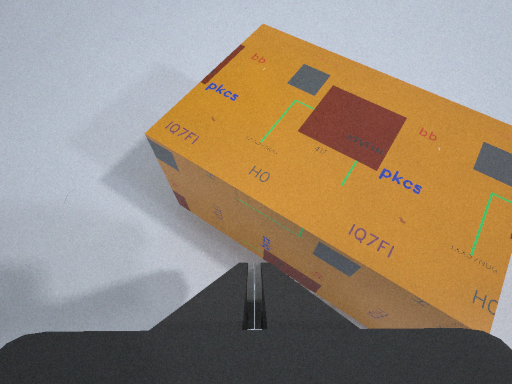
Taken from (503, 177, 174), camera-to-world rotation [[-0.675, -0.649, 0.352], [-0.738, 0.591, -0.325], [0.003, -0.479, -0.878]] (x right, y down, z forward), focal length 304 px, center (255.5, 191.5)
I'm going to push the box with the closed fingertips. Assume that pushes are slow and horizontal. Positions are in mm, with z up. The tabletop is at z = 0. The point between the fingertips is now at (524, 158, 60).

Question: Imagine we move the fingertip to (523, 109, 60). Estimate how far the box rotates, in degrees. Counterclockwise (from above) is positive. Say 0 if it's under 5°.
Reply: 13

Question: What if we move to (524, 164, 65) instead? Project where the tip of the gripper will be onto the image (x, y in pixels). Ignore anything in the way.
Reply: (242, 281)

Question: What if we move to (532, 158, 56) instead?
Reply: (240, 261)
